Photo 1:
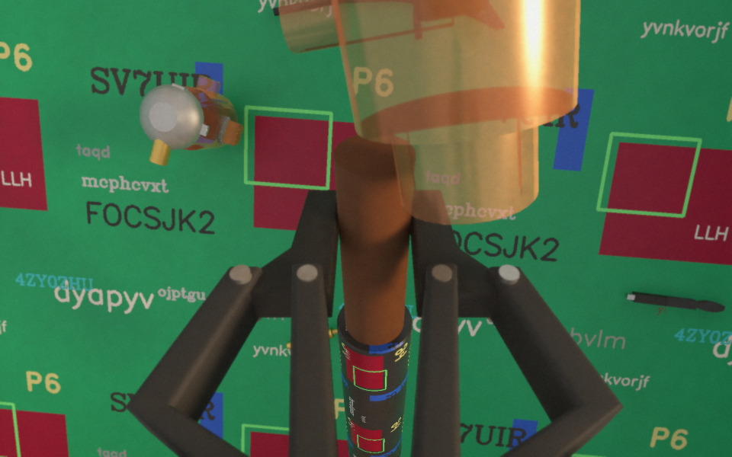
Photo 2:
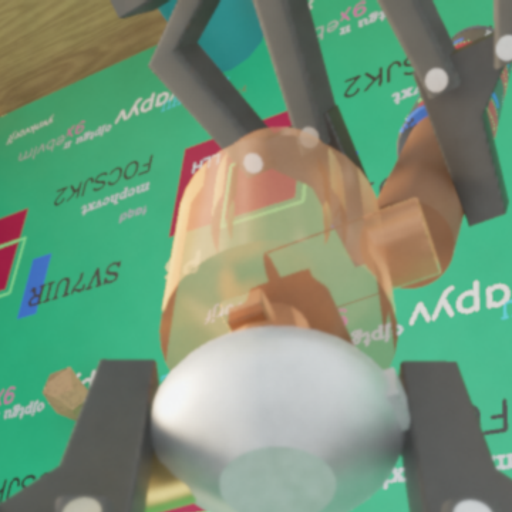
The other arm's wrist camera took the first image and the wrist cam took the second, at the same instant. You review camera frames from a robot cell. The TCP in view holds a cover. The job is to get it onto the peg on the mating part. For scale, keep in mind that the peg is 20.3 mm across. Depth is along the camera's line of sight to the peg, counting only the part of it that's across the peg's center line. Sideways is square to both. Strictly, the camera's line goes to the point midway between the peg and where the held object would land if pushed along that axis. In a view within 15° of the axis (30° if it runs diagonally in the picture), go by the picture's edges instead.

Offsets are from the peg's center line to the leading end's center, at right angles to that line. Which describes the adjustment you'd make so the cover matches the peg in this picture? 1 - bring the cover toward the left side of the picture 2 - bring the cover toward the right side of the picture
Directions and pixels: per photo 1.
1
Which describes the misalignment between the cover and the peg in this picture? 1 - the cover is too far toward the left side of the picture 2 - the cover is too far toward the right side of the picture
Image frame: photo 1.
2
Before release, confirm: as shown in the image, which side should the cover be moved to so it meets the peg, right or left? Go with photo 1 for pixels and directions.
Left
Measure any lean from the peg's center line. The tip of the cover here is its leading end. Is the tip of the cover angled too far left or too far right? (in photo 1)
Too far right
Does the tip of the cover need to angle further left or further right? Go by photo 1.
Further left
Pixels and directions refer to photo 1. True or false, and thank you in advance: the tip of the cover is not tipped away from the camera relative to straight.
True
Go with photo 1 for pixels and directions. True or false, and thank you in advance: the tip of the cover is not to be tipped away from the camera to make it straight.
False
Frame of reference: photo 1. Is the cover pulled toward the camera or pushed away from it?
pulled
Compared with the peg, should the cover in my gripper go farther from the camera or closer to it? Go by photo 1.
It should go farther from the camera.
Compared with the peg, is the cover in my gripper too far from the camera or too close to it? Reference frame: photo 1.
It's too close to the camera.
